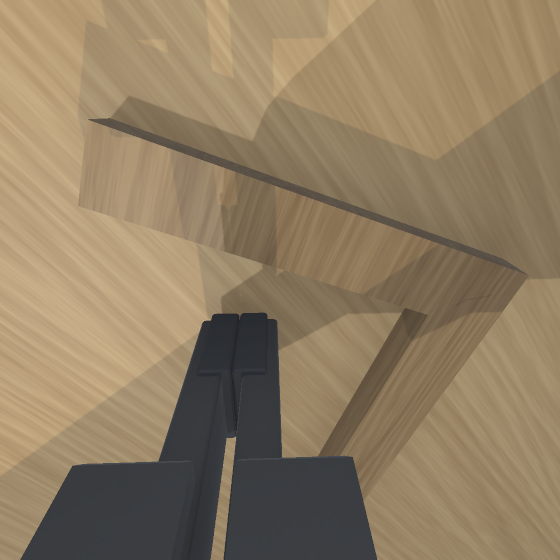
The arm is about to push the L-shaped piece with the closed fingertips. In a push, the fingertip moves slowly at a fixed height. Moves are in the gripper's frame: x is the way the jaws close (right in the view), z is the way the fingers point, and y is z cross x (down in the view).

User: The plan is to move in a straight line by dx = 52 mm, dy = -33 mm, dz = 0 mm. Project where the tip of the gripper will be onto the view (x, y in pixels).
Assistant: (434, 236)

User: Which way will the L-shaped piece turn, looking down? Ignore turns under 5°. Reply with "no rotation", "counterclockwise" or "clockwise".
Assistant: clockwise

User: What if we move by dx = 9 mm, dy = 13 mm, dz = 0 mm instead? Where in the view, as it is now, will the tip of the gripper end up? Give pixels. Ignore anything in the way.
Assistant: (271, 375)

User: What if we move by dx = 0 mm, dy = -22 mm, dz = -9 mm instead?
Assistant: (234, 294)

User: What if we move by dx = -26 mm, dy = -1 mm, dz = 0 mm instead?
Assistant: (153, 342)
